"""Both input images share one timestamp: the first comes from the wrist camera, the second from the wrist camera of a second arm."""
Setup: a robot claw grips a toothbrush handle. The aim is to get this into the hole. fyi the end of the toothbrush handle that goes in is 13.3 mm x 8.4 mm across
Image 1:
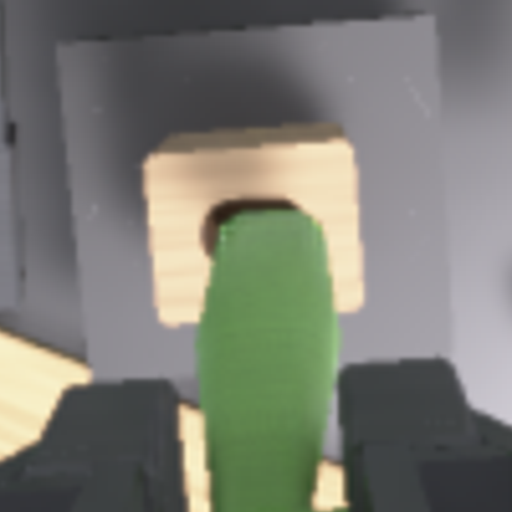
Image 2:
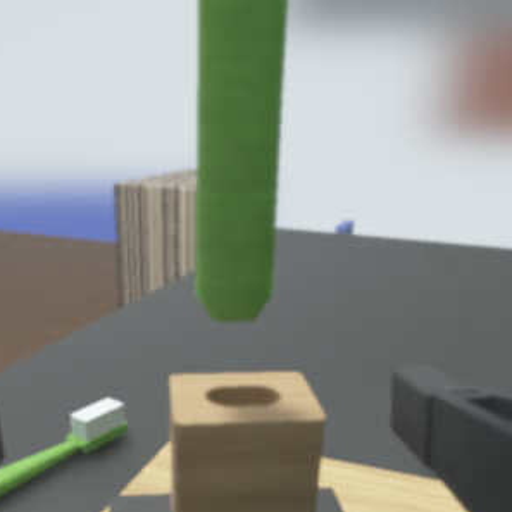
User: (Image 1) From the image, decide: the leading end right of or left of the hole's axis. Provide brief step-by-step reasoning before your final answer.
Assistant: Leading end at (271, 240), hole at (254, 233)
Gap along the axis ≈ 15.4 mm
Pushed straight in, it lands at (272, 225)
Its miss has a component of 17.9 px right
Scale that way ≈ 7.74 px/mm
Offset = 17.9 / 7.74 = 2.3 mm
So: Right
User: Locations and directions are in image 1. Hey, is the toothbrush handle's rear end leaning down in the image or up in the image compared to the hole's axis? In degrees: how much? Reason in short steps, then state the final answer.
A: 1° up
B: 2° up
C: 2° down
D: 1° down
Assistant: Leading end at (271, 240)
50 mm back along its center line: (268, 323)
If it were straight, that would be at (267, 305)
The difference has a component of 18.1 px down in the image
At about 10.39 px/mm, that's 18.1 / 10.39 = 1.7 mm
Its rear end leans asin(1.7 / 50) = 2° that way, so its leading end points up in the image
So: C
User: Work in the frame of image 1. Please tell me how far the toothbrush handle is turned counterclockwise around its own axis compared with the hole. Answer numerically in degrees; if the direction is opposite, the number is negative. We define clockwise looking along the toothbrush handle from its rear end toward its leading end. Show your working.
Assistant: Across its leading end, its midline runs from (239, 242) to (304, 238)
Matched to the hole, that would run from (239, 242) to (304, 238)
So it's rolled about 0°
So: 0
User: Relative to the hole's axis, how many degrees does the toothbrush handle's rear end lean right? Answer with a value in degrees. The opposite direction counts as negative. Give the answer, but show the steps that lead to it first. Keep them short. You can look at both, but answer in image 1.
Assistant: Leading end at (271, 240)
50 mm back along its center line: (268, 323)
If it were straight, that would be at (267, 305)
The difference has a component of 1.0 px right
At about 10.5 px/mm, that's 1.0 / 10.5 = 0.1 mm
Its rear end leans asin(0.1 / 50) = 0° that way
So: 0
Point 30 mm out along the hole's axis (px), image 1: (250, 265)
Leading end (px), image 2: (233, 318)
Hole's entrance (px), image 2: (242, 395)
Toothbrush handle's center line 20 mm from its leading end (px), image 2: (237, 198)
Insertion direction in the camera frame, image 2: [-0.02, 0.90, 0.44]
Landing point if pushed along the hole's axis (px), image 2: (230, 397)
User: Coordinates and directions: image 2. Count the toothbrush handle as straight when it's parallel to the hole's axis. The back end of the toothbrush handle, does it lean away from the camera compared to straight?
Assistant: Yes
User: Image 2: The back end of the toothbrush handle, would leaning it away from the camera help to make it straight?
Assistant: No
